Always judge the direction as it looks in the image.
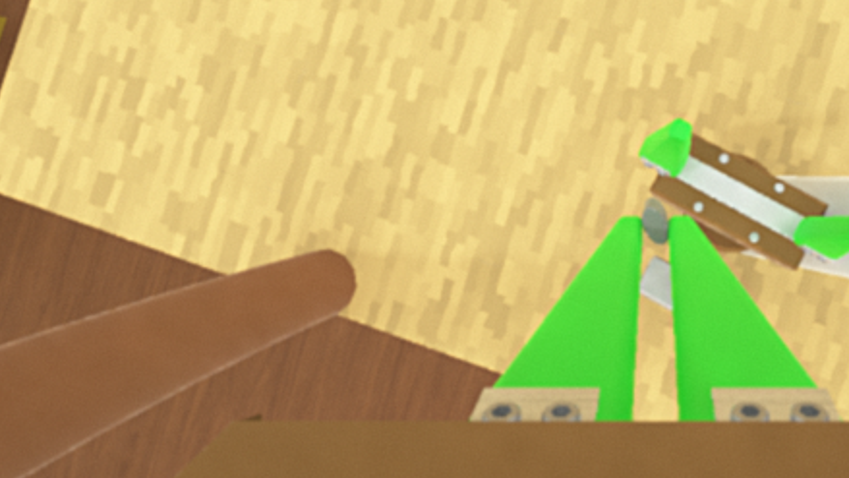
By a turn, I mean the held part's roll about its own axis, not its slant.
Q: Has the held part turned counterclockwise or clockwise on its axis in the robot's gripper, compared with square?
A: counterclockwise
